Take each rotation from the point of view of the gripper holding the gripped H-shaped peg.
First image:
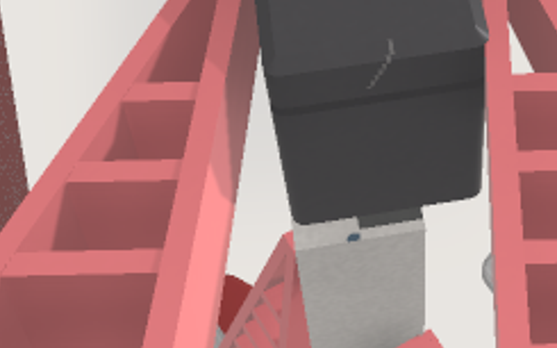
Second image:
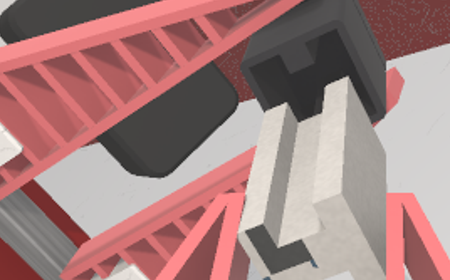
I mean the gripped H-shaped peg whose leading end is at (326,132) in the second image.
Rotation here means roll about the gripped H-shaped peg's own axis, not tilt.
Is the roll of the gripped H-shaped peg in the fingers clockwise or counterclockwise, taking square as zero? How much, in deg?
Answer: Counterclockwise, 24 degrees
